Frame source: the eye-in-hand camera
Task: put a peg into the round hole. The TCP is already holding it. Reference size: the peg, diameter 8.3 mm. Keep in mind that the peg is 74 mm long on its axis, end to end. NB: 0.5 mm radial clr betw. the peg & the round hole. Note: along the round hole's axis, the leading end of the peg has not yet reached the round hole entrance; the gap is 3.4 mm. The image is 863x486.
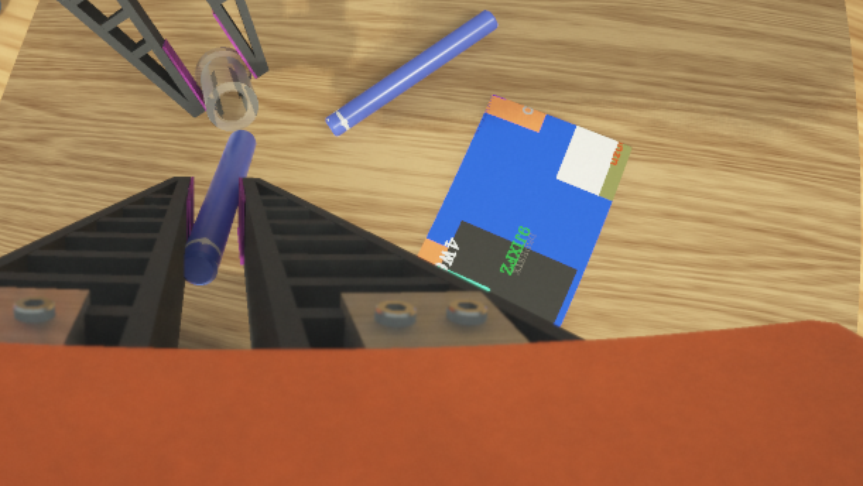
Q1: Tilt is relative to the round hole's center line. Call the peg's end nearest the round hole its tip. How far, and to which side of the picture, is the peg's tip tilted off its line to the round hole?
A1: 13° to the right
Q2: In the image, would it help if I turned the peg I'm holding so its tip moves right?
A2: No
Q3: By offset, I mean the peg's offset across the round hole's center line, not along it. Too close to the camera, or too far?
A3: Too far.
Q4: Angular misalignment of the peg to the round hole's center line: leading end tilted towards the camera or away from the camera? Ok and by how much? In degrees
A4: 5° away
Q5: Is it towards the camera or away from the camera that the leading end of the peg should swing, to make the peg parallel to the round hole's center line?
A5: towards
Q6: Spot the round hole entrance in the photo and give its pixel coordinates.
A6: (232, 106)
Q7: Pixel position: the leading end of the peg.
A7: (242, 142)
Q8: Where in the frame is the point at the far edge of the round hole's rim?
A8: (236, 121)
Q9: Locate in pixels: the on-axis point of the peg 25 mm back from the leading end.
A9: (230, 175)
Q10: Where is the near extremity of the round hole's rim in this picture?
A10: (228, 92)
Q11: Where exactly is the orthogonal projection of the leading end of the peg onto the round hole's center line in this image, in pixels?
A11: (233, 110)
